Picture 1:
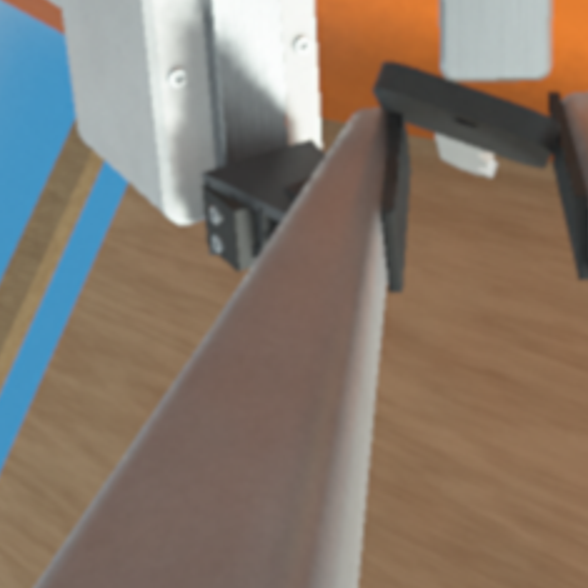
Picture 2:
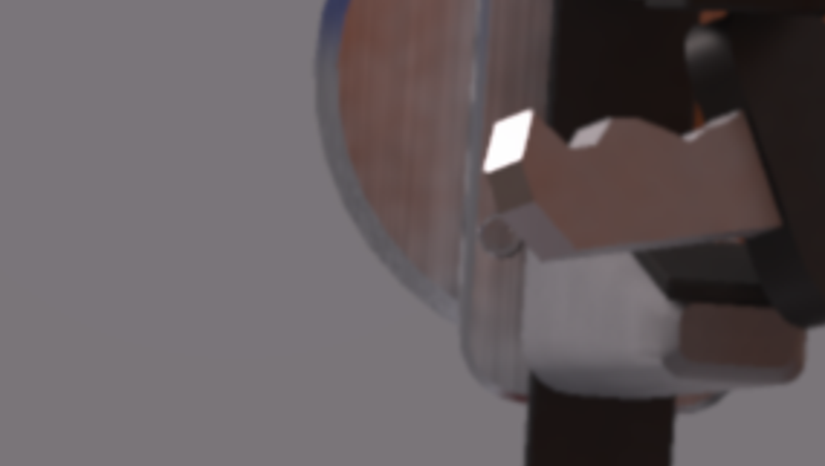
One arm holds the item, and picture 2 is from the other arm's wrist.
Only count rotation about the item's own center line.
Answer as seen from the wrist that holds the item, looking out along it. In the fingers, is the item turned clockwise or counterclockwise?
clockwise
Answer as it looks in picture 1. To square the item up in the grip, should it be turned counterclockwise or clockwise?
counterclockwise
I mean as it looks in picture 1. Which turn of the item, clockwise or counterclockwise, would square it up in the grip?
counterclockwise
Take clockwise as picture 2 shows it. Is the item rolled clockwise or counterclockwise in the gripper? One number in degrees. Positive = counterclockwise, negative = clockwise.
+24
